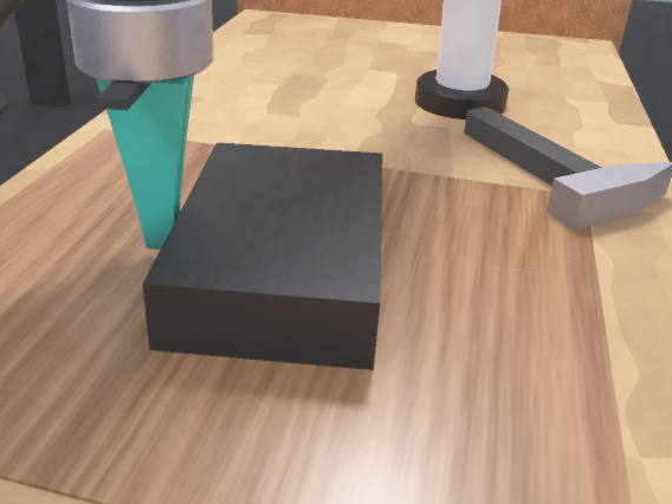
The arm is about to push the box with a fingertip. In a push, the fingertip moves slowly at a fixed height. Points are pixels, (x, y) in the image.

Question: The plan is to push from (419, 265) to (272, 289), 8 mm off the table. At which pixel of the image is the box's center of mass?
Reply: (282, 238)

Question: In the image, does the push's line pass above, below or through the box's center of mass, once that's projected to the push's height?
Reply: Below it

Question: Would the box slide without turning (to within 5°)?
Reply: No.
